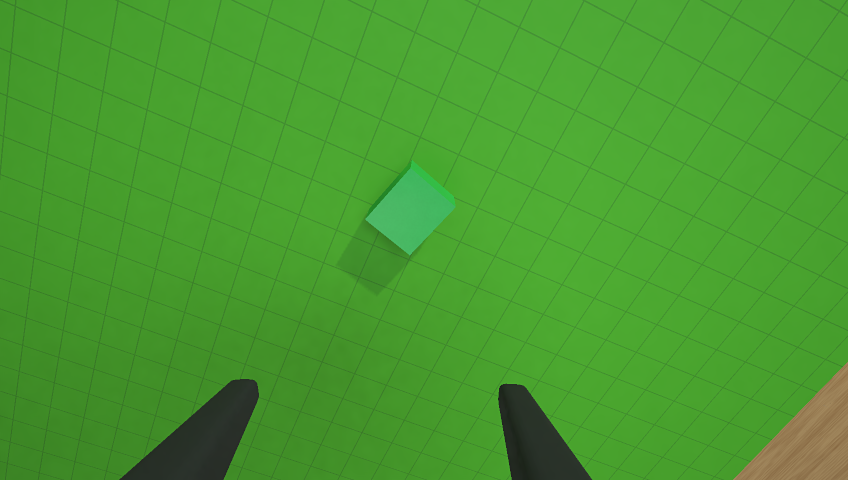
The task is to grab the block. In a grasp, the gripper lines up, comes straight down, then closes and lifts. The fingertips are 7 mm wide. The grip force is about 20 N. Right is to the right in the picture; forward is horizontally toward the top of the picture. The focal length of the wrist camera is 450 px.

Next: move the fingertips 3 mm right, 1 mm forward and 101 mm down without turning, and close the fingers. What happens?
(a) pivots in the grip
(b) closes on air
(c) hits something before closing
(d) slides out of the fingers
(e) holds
d
